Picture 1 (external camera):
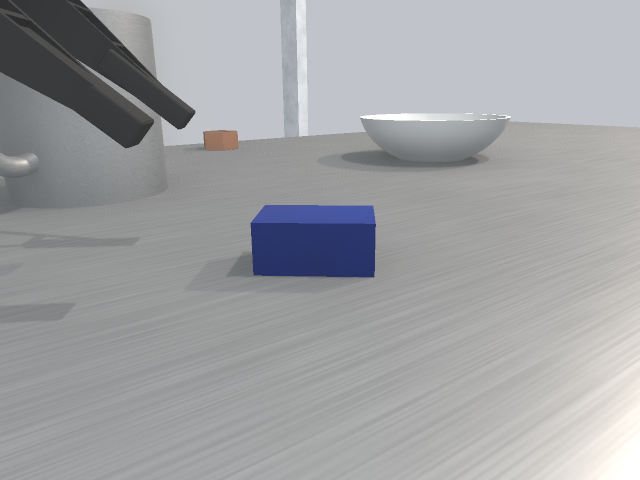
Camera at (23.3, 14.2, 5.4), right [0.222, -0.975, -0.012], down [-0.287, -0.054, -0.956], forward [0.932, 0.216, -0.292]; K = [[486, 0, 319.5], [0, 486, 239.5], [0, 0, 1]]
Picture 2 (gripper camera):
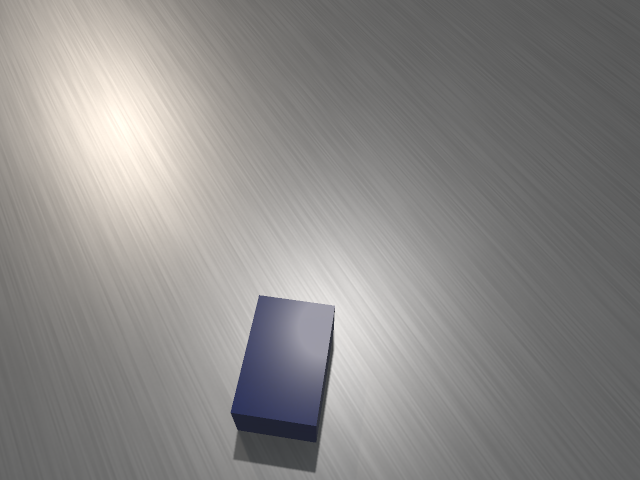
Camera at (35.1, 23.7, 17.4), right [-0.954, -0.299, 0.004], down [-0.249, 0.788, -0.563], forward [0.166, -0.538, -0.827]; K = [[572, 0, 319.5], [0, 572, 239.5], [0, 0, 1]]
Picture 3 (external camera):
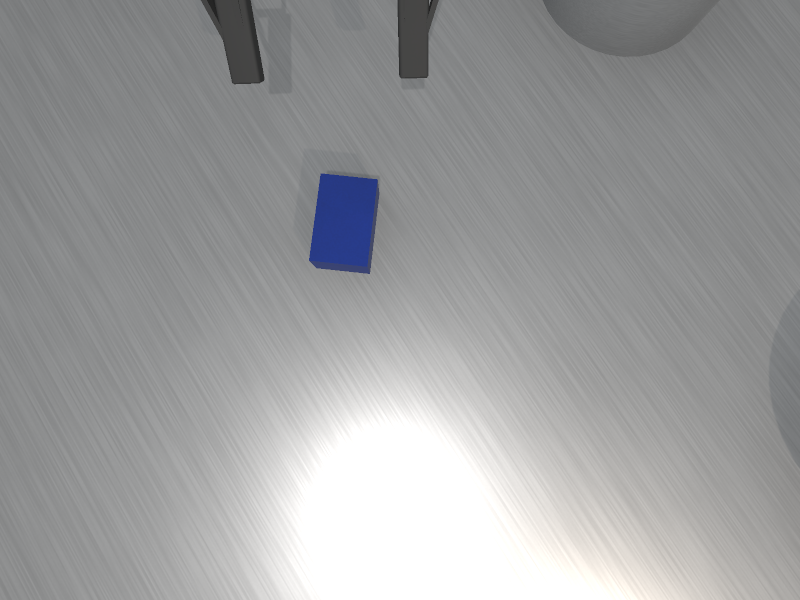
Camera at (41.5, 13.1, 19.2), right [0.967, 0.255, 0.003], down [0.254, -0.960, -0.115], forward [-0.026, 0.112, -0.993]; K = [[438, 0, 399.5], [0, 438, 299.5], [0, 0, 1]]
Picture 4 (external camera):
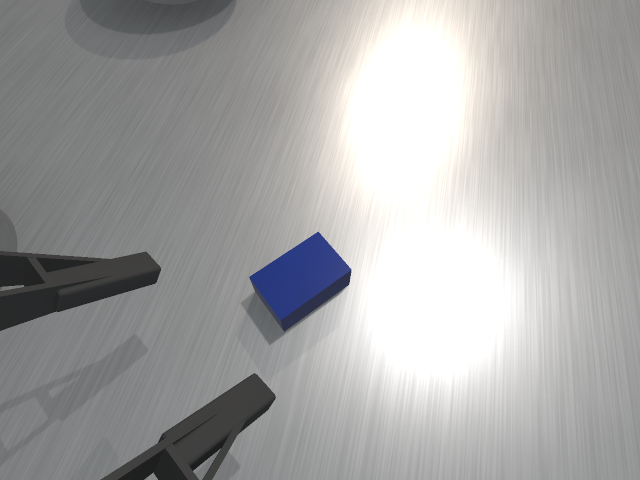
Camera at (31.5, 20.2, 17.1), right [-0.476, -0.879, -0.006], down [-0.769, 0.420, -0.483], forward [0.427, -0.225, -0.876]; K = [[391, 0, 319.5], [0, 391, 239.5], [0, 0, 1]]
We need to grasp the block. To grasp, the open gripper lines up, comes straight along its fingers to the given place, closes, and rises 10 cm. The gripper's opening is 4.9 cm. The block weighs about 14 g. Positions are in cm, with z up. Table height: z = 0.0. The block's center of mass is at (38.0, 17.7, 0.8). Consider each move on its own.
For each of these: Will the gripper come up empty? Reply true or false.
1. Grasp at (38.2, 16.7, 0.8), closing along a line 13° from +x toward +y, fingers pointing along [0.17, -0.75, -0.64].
false
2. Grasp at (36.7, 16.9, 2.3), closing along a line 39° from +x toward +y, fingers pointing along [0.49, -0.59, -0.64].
true
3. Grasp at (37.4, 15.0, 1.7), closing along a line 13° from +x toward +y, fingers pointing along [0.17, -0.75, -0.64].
true
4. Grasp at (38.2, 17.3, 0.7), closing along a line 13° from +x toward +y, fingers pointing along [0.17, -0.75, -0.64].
false
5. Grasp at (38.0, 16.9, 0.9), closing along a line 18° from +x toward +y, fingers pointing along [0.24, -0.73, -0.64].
false
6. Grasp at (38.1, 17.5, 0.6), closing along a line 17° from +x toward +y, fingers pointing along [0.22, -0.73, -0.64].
false
